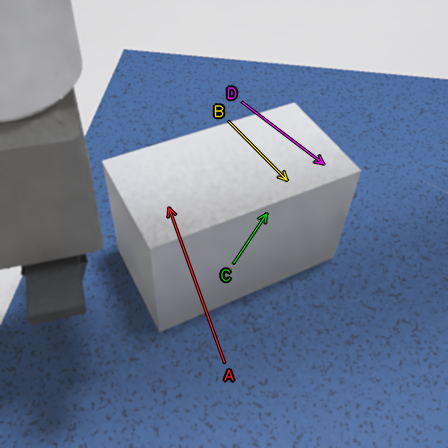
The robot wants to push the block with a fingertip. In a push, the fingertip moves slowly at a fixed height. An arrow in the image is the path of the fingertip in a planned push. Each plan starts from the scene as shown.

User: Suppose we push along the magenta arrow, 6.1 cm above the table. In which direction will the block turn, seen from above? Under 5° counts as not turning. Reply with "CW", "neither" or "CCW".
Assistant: CW

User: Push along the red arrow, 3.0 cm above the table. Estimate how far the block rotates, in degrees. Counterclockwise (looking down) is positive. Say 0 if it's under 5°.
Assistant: -55
